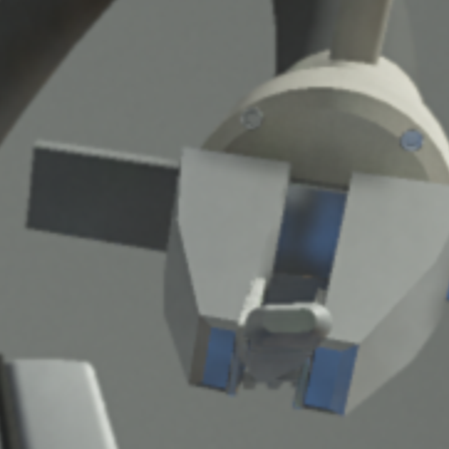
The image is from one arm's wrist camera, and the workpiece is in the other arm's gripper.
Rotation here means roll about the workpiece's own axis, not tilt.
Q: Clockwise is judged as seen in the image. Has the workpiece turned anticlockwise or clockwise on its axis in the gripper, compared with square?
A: anticlockwise
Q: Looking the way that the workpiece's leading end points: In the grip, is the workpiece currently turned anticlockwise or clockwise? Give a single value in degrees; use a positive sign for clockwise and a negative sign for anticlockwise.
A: 14
